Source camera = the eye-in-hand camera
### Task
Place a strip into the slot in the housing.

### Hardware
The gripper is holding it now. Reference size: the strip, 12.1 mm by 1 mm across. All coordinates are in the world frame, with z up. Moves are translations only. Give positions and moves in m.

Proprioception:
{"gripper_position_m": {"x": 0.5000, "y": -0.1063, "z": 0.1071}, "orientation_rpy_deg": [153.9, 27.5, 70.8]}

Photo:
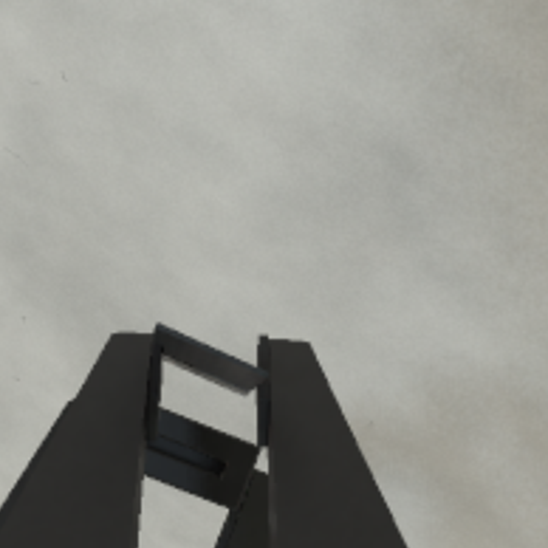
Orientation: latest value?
[153.9, 27.5, 70.8]

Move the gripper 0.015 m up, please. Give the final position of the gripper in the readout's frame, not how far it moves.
{"x": 0.5000, "y": -0.1063, "z": 0.1221}
